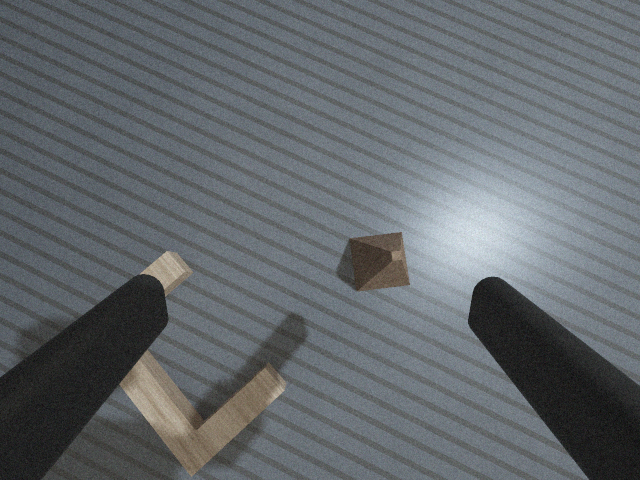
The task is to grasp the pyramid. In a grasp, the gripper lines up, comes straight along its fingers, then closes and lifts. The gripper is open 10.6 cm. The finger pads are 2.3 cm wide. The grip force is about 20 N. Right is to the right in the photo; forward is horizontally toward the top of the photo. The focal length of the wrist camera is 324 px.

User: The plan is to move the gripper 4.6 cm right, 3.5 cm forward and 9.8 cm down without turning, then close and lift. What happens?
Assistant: It's held firmly, and lifts cleanly.

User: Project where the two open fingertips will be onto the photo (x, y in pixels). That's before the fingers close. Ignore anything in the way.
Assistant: (308, 239) and (466, 240)

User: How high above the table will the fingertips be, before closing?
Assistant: 3.3 cm
